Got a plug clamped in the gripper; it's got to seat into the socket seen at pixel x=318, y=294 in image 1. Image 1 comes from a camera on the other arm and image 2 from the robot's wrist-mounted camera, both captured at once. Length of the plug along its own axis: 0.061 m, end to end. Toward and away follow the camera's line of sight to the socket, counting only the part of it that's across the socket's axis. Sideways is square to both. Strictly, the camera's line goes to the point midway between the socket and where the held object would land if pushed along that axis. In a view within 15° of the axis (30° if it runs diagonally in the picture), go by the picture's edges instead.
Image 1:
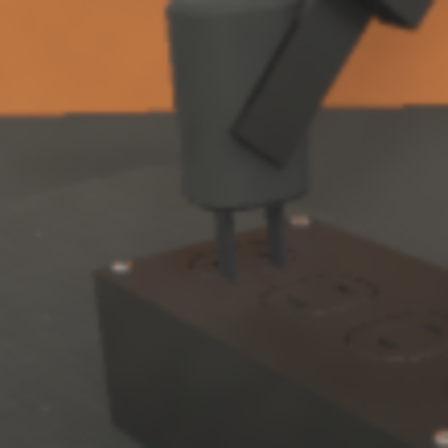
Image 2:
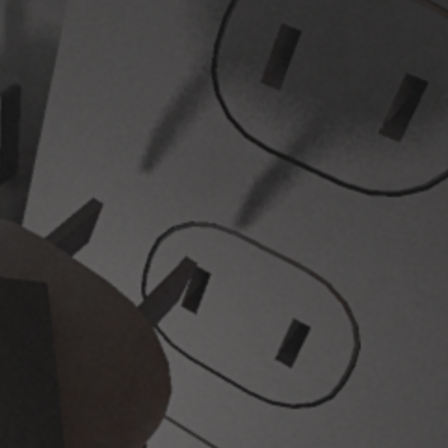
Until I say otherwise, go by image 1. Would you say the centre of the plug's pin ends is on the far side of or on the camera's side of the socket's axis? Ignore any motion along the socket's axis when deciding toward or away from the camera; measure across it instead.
Camera's side
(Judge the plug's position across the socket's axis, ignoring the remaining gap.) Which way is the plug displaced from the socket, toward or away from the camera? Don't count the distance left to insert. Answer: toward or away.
toward
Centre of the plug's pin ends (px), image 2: [137, 247]
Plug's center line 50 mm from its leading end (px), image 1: [237, 49]
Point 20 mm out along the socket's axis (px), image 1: [314, 210]
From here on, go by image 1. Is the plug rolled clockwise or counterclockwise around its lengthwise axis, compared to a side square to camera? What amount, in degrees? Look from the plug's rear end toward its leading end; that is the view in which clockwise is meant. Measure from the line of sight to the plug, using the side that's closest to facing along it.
Can't tell exactly from this view: somewhere between 22° counterclockwise and 53° counterclockwise. A closer look or another angle would help.
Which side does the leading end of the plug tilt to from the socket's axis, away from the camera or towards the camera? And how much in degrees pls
0°
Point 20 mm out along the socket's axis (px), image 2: [164, 412]
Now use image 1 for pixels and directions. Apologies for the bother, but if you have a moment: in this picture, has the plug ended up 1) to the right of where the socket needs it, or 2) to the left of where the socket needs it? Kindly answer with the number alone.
2
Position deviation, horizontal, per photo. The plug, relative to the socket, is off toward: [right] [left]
Left
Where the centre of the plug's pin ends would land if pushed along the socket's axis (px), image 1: [255, 300]
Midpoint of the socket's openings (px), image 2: [242, 316]
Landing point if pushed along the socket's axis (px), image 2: [163, 223]
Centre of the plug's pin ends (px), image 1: [253, 274]
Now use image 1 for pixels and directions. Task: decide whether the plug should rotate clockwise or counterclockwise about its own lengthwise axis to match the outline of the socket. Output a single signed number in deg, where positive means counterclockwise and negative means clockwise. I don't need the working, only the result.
5
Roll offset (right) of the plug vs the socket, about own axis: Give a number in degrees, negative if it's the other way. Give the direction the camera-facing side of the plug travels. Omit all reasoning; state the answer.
-5
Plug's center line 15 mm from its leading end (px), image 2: [68, 312]
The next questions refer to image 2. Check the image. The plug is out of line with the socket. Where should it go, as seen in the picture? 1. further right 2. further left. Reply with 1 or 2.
1
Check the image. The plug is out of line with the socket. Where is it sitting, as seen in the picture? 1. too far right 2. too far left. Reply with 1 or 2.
2
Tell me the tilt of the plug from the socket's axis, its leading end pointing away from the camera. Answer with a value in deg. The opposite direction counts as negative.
0
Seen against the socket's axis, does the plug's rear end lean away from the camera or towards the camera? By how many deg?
0°
